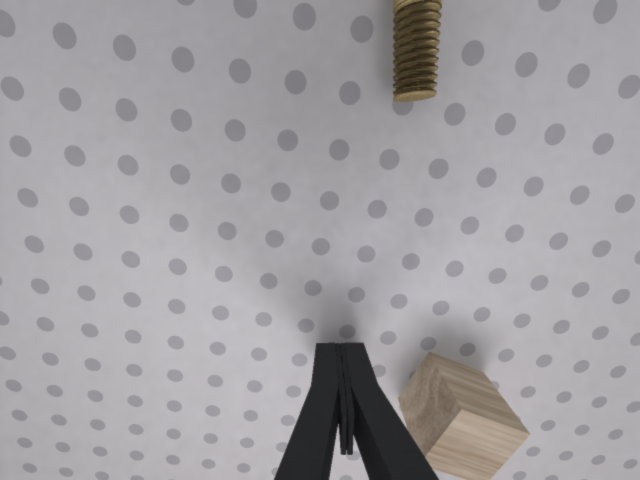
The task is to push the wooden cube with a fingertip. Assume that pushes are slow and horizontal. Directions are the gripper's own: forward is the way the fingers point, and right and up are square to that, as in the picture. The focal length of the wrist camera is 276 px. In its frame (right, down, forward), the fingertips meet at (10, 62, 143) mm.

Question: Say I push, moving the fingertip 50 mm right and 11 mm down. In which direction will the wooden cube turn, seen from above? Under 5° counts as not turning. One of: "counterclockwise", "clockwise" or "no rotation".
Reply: clockwise

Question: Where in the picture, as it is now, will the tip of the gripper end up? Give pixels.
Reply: (434, 376)
